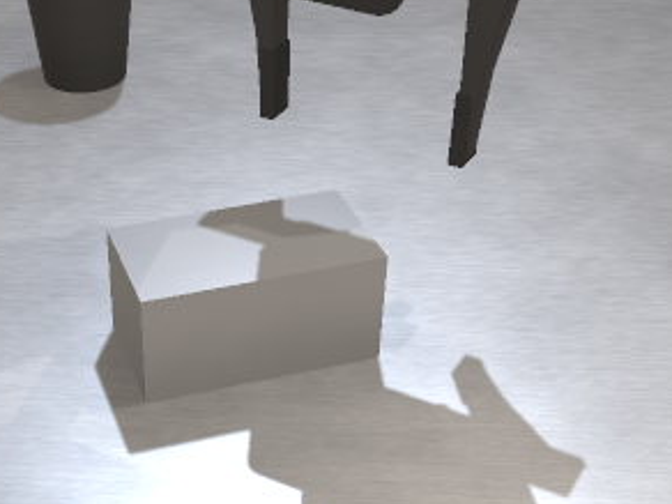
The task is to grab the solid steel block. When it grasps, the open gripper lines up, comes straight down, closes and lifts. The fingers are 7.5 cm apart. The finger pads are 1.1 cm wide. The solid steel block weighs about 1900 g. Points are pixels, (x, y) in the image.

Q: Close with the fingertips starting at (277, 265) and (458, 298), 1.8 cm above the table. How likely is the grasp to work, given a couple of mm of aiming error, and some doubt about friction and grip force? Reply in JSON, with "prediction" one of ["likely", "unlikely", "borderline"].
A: {"prediction": "unlikely"}
